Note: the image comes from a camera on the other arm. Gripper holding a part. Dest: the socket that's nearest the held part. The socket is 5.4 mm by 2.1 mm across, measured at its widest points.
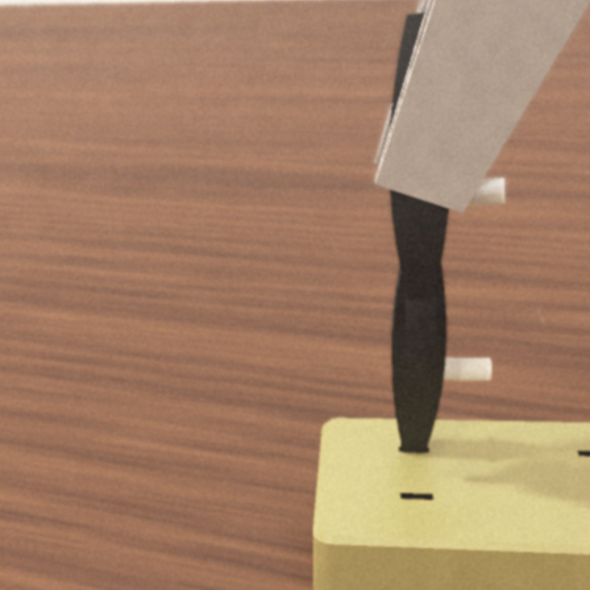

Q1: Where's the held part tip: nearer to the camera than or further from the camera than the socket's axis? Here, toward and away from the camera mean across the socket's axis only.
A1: further
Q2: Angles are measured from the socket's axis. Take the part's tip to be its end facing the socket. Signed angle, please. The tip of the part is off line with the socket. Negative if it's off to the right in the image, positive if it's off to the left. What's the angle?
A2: -2.4°
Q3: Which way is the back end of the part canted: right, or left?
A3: It's canted left.
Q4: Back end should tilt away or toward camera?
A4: toward
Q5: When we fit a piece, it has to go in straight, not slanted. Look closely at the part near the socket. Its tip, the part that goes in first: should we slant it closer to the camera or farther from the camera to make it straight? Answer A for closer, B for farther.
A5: B
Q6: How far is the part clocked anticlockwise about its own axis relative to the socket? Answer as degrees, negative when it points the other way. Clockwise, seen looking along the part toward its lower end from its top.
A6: -4.2
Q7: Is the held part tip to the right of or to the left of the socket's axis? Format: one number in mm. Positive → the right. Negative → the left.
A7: -0.2
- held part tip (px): [421, 362]
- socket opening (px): [416, 496]
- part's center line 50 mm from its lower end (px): [420, 27]
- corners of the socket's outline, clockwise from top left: [399, 492], [433, 493], [433, 500], [400, 499]
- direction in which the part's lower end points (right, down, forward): [0.09, 0.92, 0.38]
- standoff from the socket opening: 21.9 mm
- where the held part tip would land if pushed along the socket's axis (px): [416, 479]
